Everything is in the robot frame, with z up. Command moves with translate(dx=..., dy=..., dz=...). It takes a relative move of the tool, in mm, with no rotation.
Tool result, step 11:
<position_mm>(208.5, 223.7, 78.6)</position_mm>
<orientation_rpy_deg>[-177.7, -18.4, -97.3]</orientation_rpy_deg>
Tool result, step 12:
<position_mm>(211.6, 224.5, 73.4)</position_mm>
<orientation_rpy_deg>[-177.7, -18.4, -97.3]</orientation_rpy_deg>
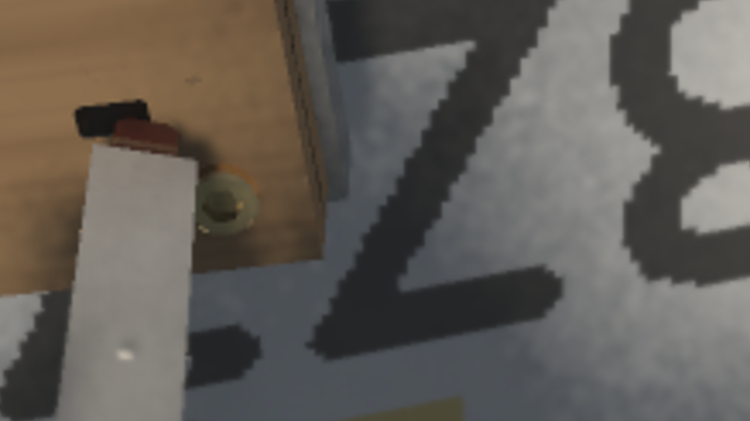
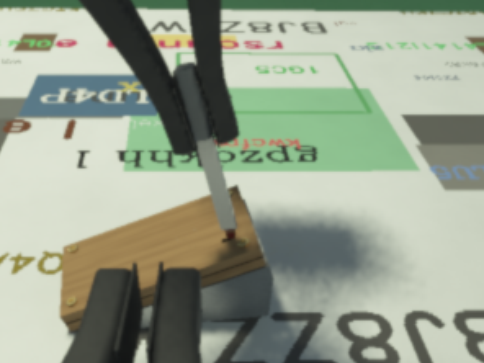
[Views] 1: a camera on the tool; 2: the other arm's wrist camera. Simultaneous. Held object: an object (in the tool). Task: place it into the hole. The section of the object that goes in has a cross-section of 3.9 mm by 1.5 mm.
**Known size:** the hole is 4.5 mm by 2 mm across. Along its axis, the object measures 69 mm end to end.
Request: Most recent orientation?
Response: [-177.7, -18.4, -97.3]
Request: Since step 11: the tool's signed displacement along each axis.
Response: (3.1, 0.8, -5.2)
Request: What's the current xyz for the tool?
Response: (211.6, 224.5, 73.4)
